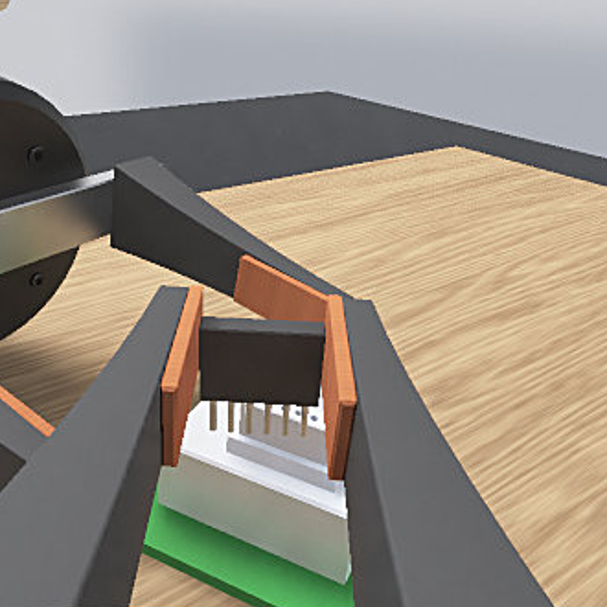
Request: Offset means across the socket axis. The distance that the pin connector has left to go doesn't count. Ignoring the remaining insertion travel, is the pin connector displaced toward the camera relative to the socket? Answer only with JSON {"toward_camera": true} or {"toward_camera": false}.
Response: {"toward_camera": true}
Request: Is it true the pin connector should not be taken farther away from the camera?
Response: No
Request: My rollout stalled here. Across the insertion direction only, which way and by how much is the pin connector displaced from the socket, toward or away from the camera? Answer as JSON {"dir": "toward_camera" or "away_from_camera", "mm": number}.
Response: {"dir": "toward_camera", "mm": 17.5}
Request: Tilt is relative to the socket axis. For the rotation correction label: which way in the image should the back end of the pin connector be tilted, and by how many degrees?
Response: Right, 2°
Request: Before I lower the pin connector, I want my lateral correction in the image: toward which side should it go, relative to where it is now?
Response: The right.
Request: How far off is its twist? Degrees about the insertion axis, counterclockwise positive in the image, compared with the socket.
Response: +24
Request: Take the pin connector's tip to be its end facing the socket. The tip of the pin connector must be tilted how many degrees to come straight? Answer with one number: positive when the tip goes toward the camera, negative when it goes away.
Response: +3°
